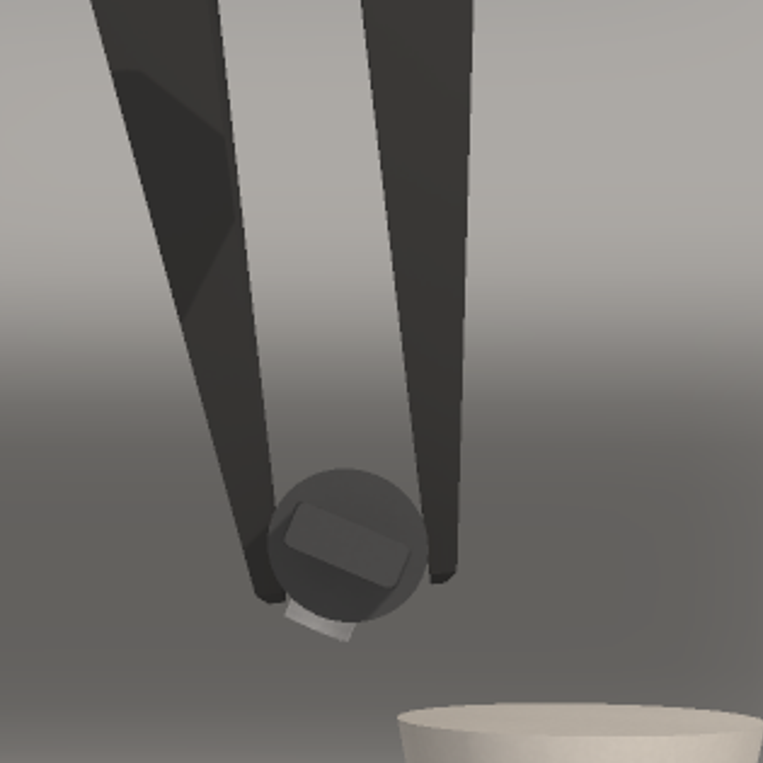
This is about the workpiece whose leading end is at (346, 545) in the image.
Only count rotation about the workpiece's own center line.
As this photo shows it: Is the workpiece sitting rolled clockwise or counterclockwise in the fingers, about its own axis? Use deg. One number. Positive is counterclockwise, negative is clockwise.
-30
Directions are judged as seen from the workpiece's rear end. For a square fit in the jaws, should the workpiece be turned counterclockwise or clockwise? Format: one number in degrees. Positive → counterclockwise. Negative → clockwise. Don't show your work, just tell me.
-30
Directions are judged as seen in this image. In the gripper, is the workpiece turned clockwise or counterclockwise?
clockwise
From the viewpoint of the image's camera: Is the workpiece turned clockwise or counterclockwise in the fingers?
clockwise
